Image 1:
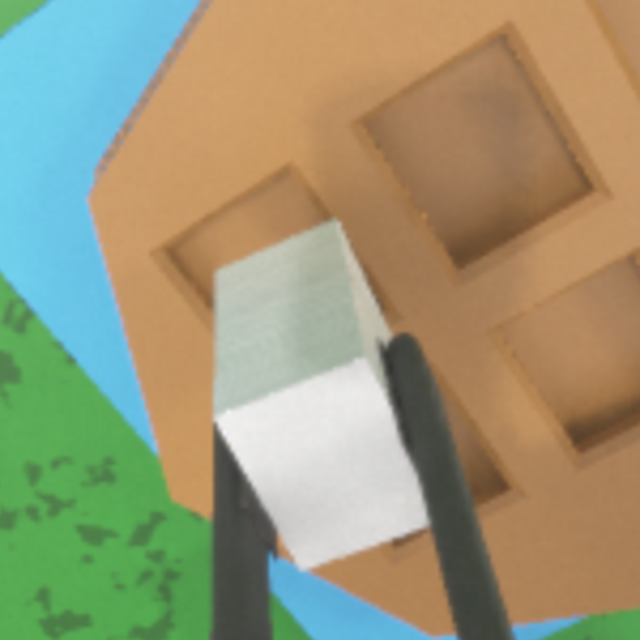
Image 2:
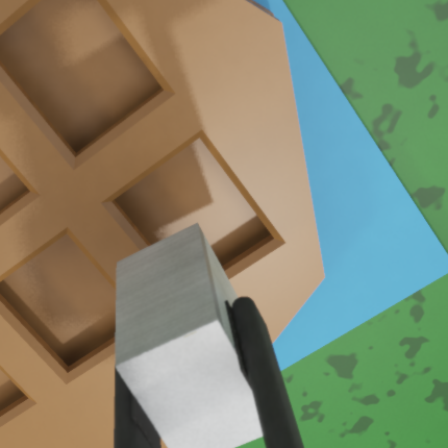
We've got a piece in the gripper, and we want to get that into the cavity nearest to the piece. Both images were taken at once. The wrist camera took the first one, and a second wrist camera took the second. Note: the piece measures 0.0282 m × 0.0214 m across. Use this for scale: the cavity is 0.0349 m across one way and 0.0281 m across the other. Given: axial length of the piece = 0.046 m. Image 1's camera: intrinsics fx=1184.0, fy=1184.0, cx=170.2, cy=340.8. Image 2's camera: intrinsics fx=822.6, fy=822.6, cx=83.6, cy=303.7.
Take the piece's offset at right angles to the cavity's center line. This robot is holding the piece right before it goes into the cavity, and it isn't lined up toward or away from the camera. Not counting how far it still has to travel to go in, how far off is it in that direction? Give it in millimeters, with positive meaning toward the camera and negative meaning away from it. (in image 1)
+6.1 mm
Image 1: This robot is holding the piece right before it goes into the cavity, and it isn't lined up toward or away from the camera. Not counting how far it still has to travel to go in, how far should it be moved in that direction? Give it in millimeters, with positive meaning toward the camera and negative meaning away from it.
-6.1 mm
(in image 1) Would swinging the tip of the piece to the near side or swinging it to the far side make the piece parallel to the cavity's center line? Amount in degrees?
0°
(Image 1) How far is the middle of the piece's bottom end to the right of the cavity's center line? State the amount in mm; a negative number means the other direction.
5.2
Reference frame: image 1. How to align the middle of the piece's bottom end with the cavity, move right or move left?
Left
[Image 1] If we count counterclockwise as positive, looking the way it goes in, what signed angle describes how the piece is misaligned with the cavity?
-9°
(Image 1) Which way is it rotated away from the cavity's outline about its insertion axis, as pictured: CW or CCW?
CW
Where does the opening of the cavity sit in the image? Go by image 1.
(277, 286)
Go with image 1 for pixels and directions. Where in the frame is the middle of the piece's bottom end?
(310, 313)
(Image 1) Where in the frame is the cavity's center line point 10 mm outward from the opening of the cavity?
(279, 310)
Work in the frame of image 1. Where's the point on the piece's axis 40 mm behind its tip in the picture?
(328, 445)
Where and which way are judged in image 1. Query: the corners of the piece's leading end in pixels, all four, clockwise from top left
(216, 270), (336, 217), (401, 356), (286, 402)
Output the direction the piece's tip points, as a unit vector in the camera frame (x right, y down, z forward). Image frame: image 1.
[0.04, -0.48, 0.88]
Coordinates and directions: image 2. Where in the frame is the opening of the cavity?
(194, 223)
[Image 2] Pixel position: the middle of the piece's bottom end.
(183, 289)
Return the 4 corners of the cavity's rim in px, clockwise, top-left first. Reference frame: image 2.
(111, 204), (200, 140), (275, 241), (188, 298)
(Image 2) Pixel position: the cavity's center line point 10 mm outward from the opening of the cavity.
(196, 238)
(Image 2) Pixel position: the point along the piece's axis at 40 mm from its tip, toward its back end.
(196, 381)
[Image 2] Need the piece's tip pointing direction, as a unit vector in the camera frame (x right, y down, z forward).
[0.04, -0.48, 0.88]
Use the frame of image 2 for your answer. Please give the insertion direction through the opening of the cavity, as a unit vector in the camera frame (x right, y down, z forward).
[0.05, -0.47, 0.88]
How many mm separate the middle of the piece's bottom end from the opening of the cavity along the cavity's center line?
24.5 mm
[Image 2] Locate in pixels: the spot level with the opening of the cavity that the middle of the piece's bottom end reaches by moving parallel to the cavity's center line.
(177, 247)
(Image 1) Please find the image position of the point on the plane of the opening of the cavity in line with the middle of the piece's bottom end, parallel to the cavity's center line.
(301, 253)
